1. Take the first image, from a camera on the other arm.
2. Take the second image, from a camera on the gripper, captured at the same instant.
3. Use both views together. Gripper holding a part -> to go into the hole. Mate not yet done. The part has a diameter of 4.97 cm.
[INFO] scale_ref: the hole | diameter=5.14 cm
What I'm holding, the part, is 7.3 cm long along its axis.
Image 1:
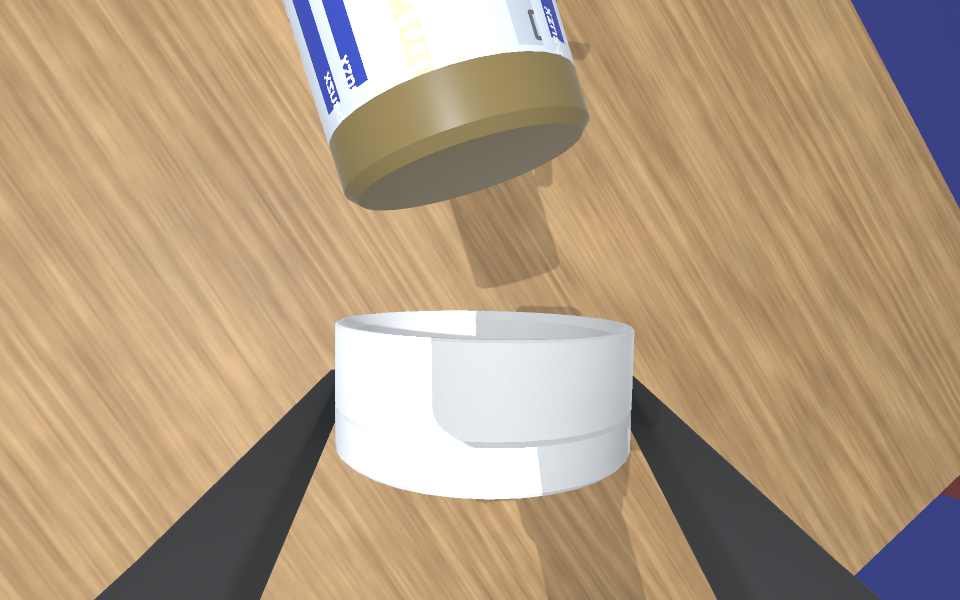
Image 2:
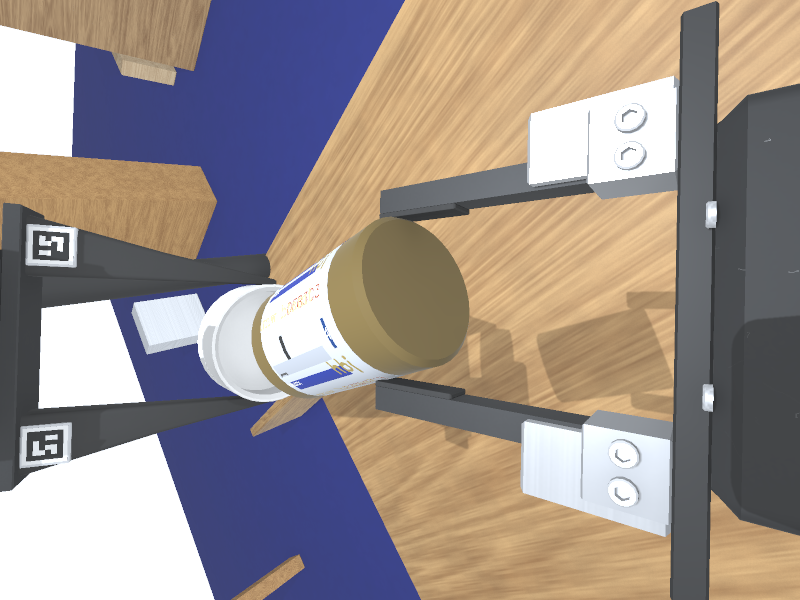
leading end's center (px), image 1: [470, 172]
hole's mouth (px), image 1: [484, 321]
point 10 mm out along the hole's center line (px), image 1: [485, 271]
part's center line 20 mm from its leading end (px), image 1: [440, 75]
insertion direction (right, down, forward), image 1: [-0.02, 1.00, 0.06]
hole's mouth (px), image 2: [274, 342]
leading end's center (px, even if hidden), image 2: [305, 341]
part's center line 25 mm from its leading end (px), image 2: [336, 326]
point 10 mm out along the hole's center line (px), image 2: [283, 344]
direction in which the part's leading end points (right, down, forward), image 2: [-0.65, 0.30, 0.70]
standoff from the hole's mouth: 29.6 mm
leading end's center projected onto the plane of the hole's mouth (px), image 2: [276, 335]
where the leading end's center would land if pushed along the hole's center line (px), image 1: [467, 320]

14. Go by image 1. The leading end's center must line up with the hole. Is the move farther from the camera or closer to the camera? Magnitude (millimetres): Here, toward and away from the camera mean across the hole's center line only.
1.0 mm closer

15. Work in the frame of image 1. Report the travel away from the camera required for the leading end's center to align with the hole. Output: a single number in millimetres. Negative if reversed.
-1.0

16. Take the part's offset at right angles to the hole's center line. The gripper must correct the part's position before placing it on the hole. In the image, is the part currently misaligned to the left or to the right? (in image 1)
To the left

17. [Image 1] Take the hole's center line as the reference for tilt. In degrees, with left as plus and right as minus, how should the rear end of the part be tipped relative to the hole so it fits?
-18°

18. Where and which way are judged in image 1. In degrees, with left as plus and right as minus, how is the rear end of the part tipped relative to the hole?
+18°

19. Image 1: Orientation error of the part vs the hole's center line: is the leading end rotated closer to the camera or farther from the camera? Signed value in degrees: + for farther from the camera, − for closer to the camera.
-1
